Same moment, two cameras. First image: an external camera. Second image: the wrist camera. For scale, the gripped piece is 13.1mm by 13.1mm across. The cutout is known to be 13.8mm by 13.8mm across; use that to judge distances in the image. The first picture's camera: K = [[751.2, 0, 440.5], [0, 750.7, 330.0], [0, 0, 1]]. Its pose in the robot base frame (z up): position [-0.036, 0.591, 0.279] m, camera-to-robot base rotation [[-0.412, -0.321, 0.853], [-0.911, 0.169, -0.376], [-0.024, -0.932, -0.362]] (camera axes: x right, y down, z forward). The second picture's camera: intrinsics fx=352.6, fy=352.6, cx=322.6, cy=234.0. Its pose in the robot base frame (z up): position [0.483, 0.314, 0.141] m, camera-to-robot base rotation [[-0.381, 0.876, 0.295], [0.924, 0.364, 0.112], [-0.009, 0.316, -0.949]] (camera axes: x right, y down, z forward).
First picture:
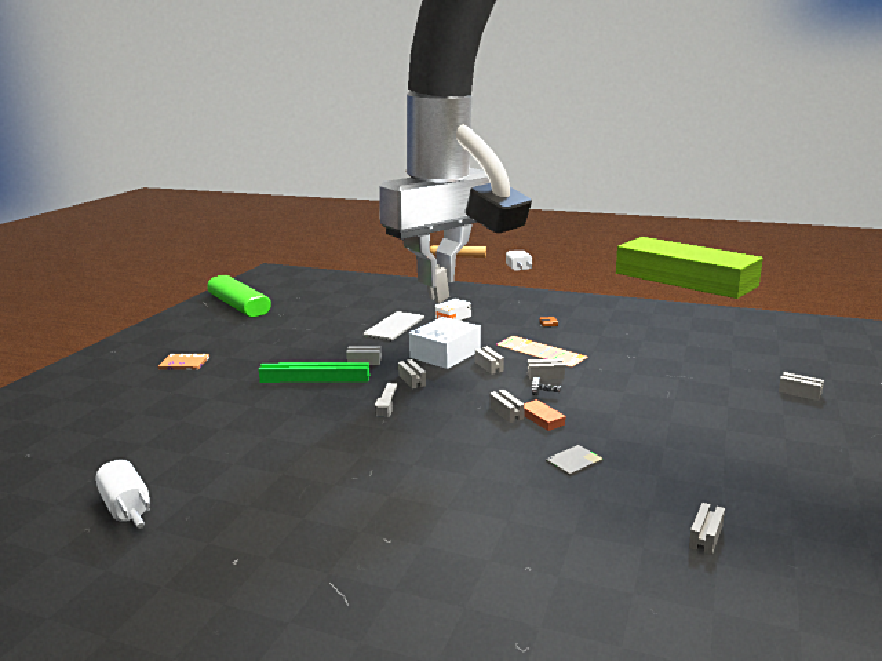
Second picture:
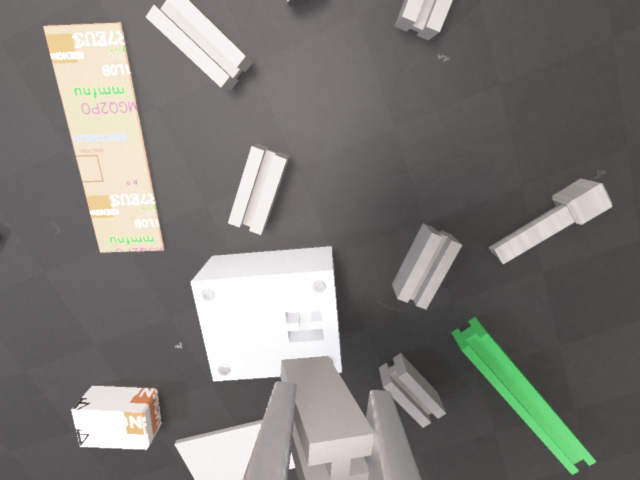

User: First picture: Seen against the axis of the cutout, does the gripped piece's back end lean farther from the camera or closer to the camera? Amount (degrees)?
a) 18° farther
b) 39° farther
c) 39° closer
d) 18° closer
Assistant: d

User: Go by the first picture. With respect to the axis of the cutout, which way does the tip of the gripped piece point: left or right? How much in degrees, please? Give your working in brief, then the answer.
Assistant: Tip at (439, 297)
20 mm back along its center line: (436, 279)
If it were straight, that would be at (438, 276)
The difference has a component of 2.4 px left
At about 1.13 px/mm, that's 2.4 / 1.13 = 2.1 mm
Its back end leans asin(2.1 / 20) = 6° that way, so its tip points right
Answer: Right, 6°

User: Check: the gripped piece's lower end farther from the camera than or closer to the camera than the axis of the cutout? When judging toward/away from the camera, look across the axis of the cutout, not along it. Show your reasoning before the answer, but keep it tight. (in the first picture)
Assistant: The first picture: tip at (439, 297), cutout at (436, 333)
The second picture: tip at (303, 379), cutout at (304, 326)
Let g be the gap along the axis, d the offset away from the first picture's camera, and s the offset to the right in the first picture
s ≈ 4.0 mm
In the first picture it looks 32.5 mm out along the axis: 0.93 g + 0.37 d = 32.5
In the second picture it looks 1.2 mm across the axis (right is positive): -0.64 d - 0.77 s = 1.2
Solving: g = 37.6 mm, d = -6.7 mm
Answer: Closer

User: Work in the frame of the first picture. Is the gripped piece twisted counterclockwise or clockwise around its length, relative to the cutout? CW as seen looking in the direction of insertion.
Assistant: Clockwise

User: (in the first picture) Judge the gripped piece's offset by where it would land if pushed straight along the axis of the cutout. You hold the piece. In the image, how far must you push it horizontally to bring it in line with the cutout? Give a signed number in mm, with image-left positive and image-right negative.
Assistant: +4.0 mm
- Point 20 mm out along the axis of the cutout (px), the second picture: (301, 360)
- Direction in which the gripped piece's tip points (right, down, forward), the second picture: [-0.28, -0.17, 0.94]
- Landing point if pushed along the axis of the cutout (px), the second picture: (309, 308)
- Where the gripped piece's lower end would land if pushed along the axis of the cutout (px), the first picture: (440, 336)

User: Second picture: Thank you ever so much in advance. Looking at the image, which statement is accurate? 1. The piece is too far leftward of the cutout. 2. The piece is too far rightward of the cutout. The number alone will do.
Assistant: 2

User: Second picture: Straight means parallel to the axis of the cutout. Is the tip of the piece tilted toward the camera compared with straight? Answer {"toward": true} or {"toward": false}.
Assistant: {"toward": false}

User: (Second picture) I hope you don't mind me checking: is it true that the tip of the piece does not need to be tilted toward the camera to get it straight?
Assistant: No
